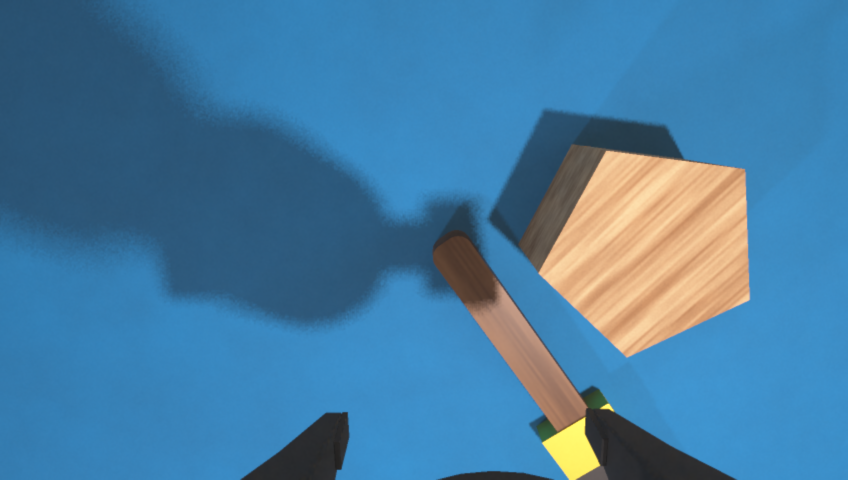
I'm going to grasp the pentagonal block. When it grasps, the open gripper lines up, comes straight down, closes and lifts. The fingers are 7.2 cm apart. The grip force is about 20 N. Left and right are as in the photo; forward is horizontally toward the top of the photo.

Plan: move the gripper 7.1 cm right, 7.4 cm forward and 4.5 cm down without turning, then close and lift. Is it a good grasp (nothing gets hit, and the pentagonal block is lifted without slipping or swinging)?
Yes

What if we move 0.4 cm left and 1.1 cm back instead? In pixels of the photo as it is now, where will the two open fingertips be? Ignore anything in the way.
[338, 454] and [570, 450]

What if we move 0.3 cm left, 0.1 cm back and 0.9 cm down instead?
[344, 411] and [567, 407]

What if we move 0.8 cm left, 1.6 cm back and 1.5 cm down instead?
[333, 440] and [543, 437]
